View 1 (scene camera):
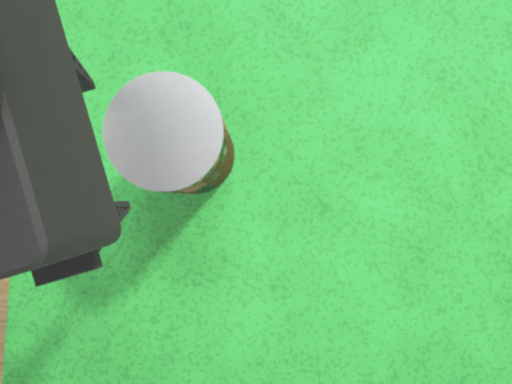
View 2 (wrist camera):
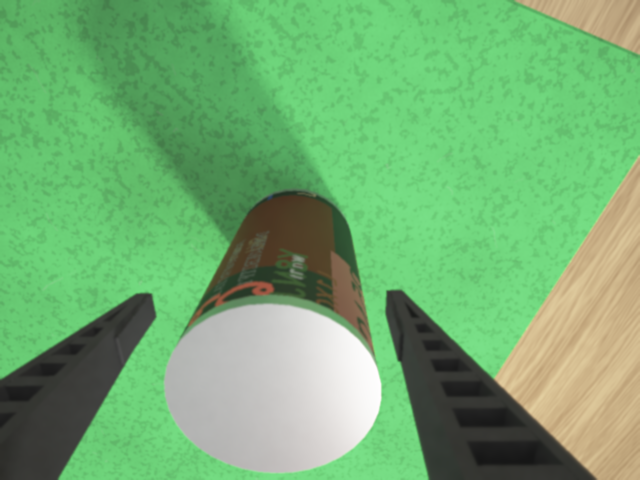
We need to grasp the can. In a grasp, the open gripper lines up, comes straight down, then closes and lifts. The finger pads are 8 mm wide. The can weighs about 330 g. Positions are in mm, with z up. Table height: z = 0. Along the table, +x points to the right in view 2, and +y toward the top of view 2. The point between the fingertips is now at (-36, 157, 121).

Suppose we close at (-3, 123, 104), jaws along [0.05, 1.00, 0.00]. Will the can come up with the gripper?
No.
